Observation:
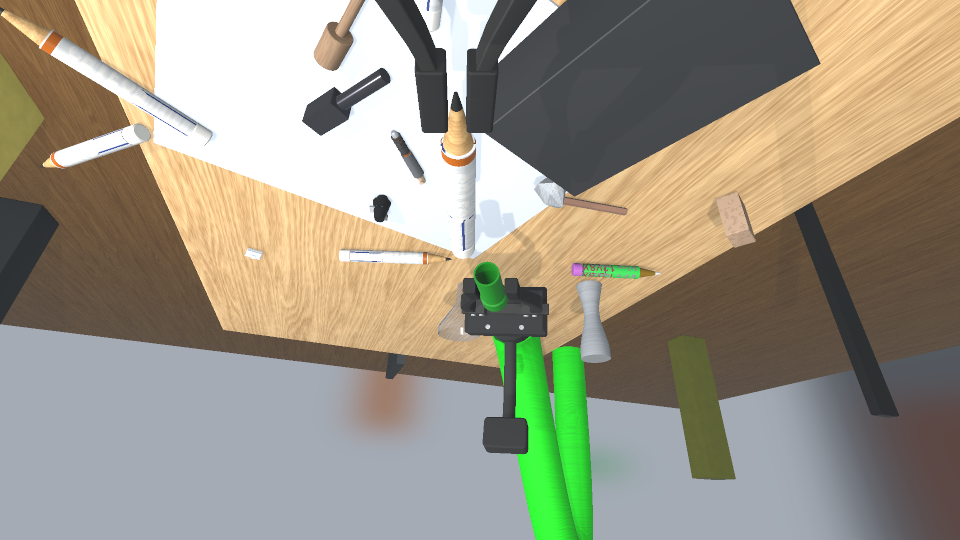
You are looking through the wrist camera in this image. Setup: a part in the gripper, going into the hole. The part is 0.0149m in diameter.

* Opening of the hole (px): (486, 273)
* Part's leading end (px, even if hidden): (463, 248)
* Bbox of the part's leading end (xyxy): [453, 239, 473, 257]
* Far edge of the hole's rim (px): (482, 264)
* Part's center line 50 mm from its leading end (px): (461, 210)
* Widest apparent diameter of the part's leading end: 20 px
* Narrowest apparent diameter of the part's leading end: 18 px
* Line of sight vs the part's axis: 24.1°
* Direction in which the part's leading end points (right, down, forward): [0.00, 0.37, 0.93]
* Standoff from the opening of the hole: 38 mm
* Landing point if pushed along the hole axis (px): (472, 271)
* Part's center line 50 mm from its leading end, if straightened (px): (446, 208)
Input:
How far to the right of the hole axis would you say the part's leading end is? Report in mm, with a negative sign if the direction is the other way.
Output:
-9
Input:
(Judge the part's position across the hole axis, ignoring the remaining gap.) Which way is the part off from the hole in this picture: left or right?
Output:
left
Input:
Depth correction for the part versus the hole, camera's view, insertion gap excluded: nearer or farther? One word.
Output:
nearer
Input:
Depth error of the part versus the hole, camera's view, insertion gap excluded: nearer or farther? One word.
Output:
farther
